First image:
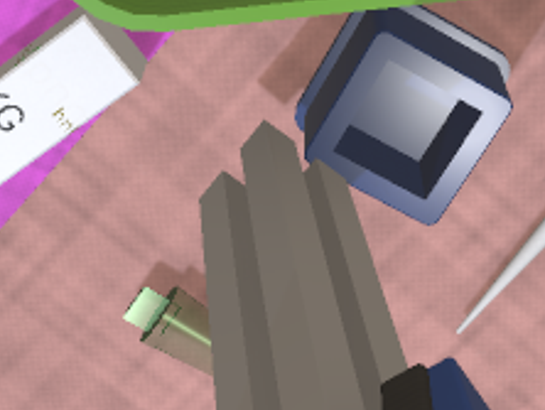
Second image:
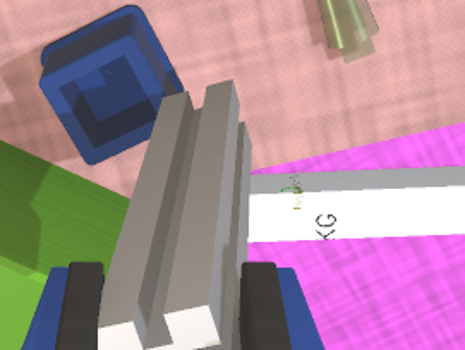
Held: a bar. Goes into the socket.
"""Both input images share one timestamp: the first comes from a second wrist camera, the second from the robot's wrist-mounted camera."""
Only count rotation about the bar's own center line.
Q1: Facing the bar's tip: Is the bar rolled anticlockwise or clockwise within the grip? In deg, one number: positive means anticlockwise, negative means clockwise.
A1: -17
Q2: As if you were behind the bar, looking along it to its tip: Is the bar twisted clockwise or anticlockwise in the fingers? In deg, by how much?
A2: 17° anticlockwise
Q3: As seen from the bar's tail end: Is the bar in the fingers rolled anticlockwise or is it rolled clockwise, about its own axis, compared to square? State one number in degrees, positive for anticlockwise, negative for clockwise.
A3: +17
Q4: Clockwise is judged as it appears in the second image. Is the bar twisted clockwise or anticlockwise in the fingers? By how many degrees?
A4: 17° anticlockwise
